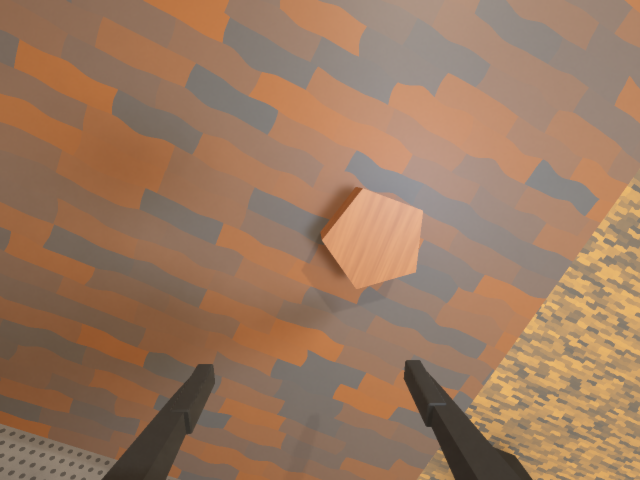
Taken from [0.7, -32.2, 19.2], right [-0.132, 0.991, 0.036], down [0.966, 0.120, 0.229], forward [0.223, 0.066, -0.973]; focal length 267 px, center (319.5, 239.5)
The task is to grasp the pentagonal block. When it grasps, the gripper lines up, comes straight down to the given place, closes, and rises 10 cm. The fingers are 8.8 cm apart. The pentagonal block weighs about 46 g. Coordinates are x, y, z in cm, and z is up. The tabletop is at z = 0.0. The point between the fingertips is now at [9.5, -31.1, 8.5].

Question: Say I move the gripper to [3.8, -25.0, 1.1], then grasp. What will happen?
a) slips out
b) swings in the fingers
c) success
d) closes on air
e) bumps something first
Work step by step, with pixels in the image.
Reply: Open fingertips: [343, 236] and [467, 235]
Their height above the table: 1.1 cm
Way in: a finger hits the pentagonal block at [345, 247].
Answer: e
